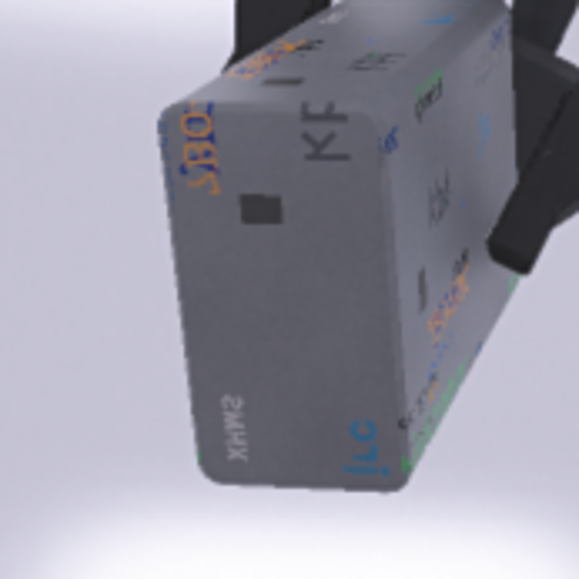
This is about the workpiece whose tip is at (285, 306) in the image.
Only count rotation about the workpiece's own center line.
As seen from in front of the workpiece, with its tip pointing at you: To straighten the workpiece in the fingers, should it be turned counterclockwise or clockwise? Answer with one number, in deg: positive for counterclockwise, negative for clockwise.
-27

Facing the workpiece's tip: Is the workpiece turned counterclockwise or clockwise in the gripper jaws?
counterclockwise

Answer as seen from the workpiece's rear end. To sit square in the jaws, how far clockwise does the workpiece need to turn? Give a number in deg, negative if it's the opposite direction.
-27
